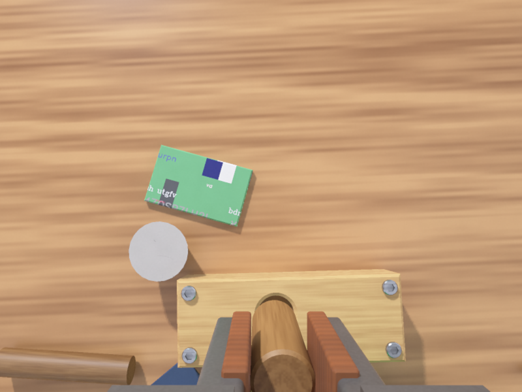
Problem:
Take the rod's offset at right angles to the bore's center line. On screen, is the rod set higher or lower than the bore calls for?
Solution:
higher

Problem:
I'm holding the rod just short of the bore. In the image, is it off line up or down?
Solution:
up

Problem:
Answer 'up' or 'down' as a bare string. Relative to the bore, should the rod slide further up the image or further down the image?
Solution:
down

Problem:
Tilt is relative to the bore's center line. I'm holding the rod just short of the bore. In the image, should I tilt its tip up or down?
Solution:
Down

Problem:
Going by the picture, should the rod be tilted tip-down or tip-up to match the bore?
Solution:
tip-down

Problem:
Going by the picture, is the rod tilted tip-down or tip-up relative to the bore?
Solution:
tip-up

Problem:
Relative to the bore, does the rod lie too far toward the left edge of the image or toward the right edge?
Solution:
It lies too far toward the left edge.

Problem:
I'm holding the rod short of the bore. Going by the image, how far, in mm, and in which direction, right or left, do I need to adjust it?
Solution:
1.8 mm, right

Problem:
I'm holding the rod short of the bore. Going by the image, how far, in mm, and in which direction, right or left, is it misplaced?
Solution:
1.8 mm, left
